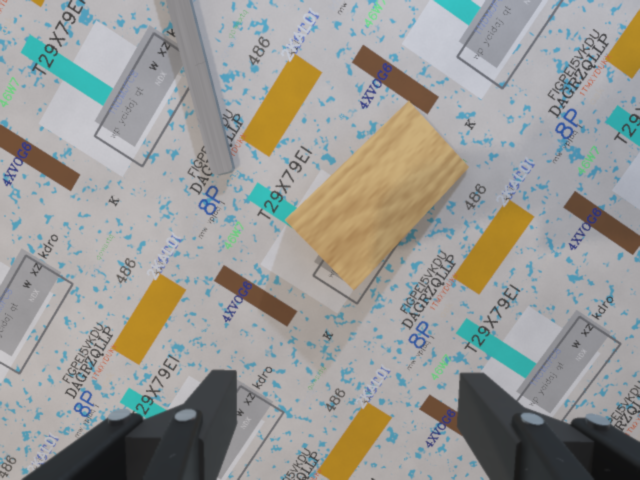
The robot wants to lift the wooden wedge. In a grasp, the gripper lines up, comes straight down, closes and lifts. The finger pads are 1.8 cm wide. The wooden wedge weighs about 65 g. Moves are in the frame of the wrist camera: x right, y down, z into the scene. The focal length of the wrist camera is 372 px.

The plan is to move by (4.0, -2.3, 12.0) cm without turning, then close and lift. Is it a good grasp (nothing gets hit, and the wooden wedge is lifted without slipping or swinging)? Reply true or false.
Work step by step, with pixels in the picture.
Open fingertips: (343, 280) and (451, 282)
Their height above the table: 1.4 cm
Way in: a finger hits the wooden wedge at (345, 277).
Answer: false

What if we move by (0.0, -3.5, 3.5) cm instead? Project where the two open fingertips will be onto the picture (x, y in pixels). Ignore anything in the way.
(256, 275) and (426, 277)

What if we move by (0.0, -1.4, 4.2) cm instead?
(259, 323) and (421, 325)
